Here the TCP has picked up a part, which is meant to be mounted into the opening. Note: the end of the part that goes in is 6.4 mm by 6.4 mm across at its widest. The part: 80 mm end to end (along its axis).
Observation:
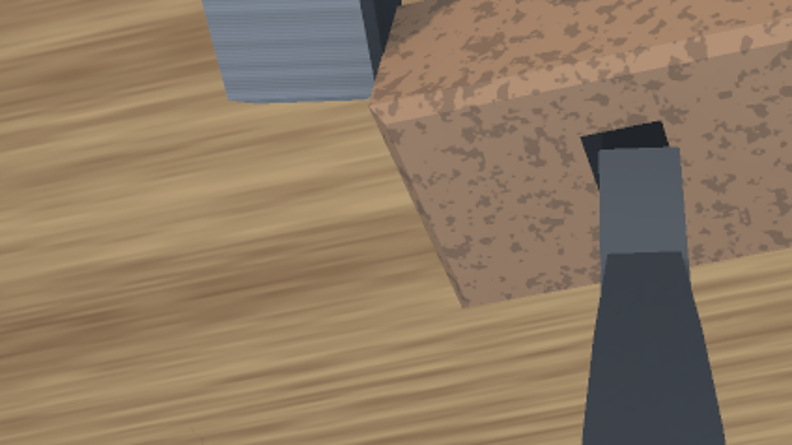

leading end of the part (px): x=640, y=173
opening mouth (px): x=630, y=159
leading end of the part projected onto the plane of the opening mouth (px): x=638, y=118
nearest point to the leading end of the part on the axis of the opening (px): x=631, y=216
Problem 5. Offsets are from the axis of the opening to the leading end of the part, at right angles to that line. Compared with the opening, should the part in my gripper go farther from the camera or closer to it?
It should go farther from the camera.
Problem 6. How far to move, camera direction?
4.6 mm away from the camera.
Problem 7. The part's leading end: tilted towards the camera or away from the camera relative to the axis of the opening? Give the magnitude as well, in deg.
7 degrees towards
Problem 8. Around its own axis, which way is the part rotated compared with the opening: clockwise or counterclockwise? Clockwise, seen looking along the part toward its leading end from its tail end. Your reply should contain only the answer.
clockwise
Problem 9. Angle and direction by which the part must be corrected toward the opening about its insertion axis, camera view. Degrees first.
12° counterclockwise
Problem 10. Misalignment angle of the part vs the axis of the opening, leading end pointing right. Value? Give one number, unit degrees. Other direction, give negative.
-1
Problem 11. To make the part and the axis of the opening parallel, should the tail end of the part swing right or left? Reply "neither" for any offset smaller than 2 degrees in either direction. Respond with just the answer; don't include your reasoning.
neither
